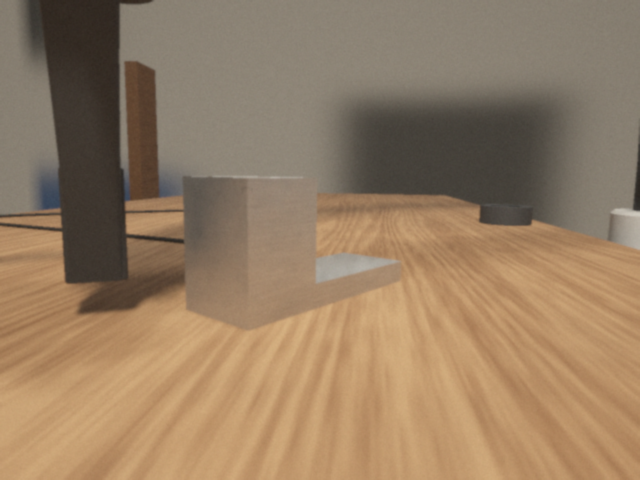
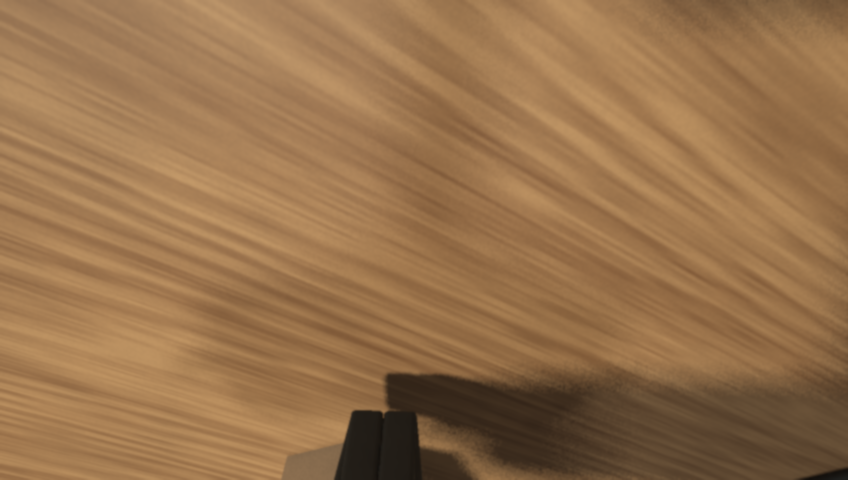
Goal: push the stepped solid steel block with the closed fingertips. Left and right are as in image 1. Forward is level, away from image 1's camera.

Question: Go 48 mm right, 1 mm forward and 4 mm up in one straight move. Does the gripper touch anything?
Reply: Yes.
